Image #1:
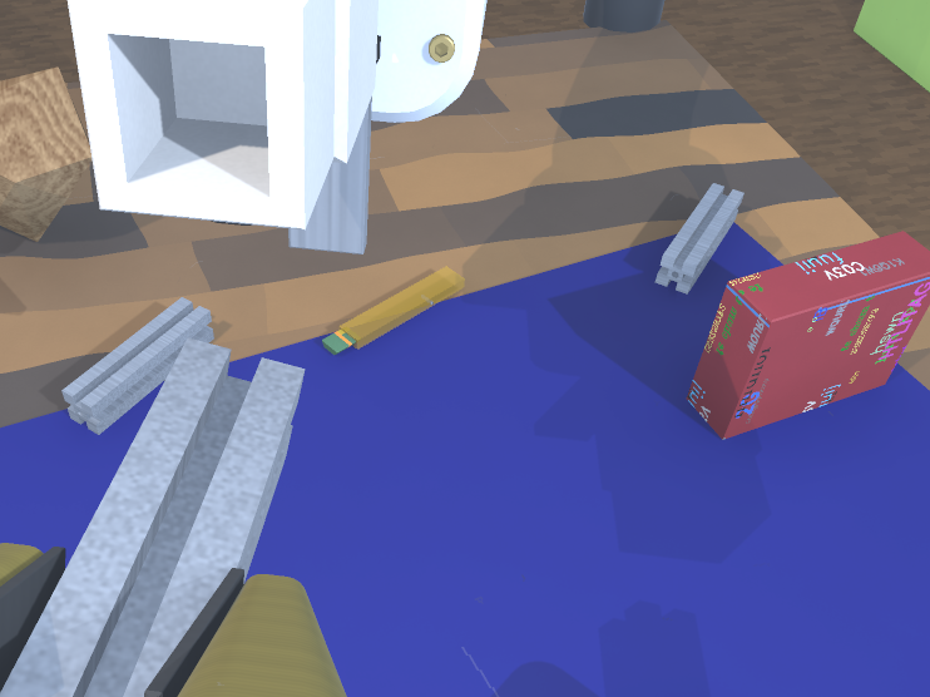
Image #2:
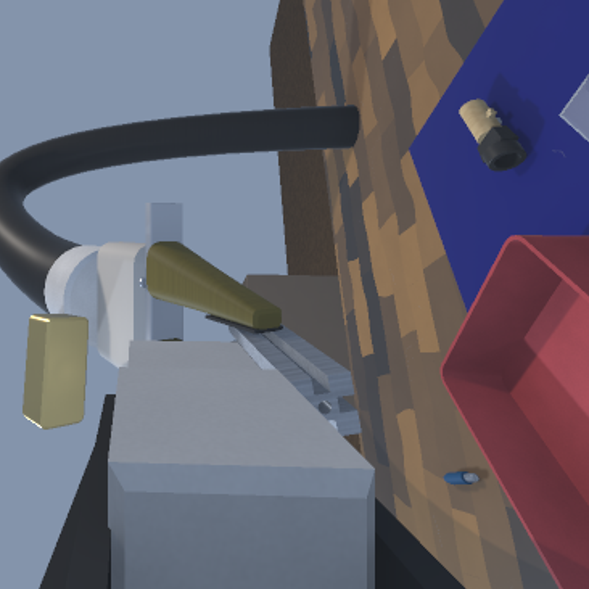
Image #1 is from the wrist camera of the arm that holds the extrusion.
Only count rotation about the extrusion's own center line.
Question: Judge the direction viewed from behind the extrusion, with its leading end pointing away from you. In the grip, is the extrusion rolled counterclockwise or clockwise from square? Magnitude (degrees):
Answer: clockwise, 10°
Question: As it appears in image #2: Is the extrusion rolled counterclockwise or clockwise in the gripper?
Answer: counterclockwise
